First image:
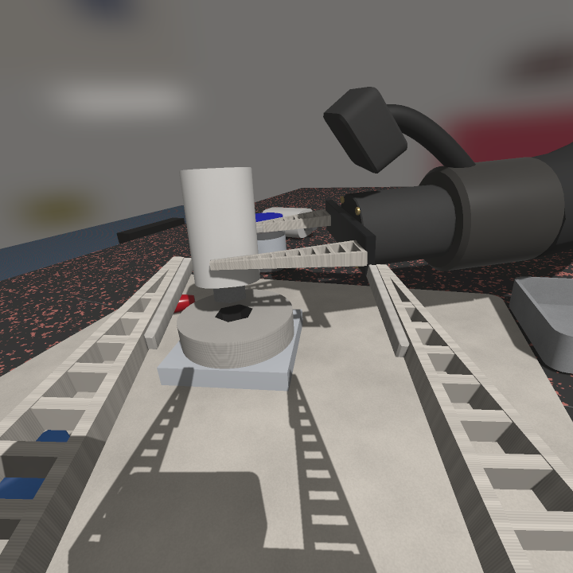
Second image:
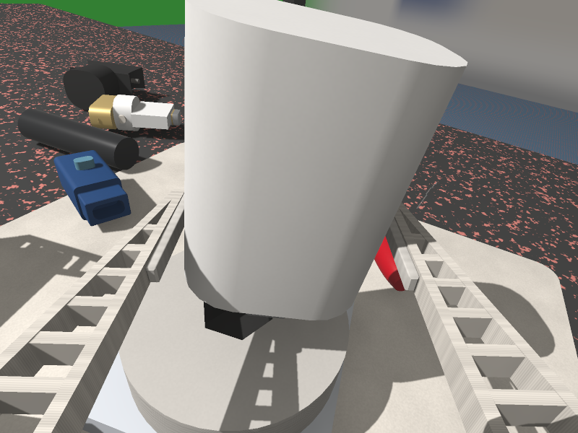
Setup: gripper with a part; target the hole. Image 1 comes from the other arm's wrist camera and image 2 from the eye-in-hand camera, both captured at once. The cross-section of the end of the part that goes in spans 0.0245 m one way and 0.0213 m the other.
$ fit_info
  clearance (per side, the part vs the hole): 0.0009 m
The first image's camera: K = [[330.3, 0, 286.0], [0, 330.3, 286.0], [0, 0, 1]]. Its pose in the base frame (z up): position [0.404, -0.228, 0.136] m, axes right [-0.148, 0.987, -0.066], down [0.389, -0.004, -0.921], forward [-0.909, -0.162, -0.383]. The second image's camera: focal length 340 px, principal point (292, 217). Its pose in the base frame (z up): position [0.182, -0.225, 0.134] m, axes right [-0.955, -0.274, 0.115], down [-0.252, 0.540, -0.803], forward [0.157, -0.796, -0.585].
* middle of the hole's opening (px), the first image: (234, 312)
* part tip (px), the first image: (230, 297)
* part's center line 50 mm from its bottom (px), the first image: (222, 225)
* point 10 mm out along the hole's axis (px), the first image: (232, 299)
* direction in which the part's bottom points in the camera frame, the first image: [0.05, 0.95, 0.31]
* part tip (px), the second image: (267, 292)
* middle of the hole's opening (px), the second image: (237, 307)
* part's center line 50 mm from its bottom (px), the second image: (295, 170)
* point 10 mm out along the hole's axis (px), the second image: (238, 288)
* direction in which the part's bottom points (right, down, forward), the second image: [-0.19, 0.78, 0.60]
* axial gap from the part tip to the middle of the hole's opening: 7.3 mm
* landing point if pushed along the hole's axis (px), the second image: (265, 306)
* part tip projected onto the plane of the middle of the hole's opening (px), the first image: (232, 306)
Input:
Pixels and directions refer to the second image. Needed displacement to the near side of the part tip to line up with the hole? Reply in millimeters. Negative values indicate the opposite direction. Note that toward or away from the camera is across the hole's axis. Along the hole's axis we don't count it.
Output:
+1.2
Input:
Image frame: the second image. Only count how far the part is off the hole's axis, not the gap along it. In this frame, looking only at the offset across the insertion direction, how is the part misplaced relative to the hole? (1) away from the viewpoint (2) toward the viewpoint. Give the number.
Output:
1
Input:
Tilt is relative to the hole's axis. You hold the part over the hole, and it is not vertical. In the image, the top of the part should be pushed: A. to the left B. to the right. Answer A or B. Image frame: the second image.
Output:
A
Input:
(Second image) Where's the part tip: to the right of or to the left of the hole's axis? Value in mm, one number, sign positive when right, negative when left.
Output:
+10.0
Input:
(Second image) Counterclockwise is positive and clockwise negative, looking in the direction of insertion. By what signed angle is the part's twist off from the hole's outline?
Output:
+17°
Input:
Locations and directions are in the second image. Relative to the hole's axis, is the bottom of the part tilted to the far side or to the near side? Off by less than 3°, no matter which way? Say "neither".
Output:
neither
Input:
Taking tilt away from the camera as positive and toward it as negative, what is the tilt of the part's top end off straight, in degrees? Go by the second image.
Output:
-2°
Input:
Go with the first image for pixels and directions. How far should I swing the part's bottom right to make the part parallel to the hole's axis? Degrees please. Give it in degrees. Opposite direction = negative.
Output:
+2
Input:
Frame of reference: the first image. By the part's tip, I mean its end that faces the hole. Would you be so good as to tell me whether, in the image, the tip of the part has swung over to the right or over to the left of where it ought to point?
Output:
It has swung 2° over to the left.
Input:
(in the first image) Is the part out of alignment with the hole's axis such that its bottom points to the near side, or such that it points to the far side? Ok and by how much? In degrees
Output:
near side, 4°
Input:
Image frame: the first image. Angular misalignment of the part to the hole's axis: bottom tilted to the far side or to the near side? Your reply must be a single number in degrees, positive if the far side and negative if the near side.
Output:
-4
